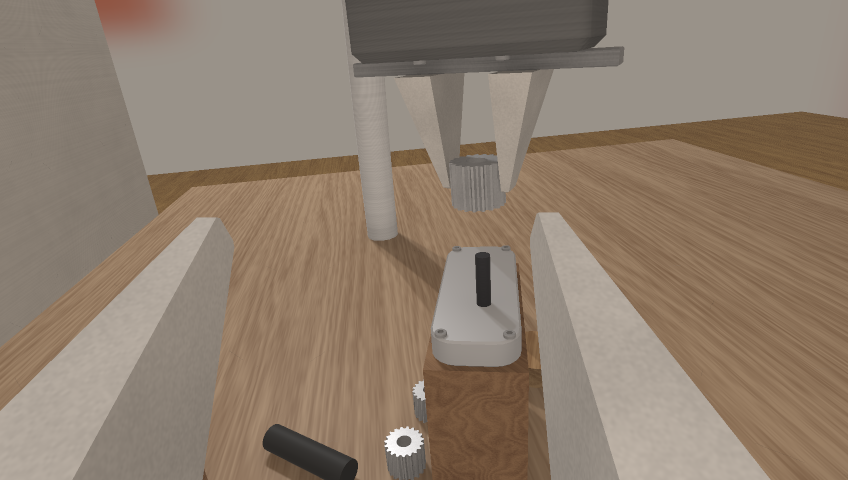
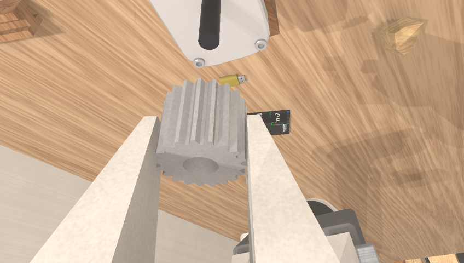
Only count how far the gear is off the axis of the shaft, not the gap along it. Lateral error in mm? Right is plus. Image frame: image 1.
-1.0 mm
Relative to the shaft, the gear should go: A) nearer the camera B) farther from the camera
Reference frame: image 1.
B
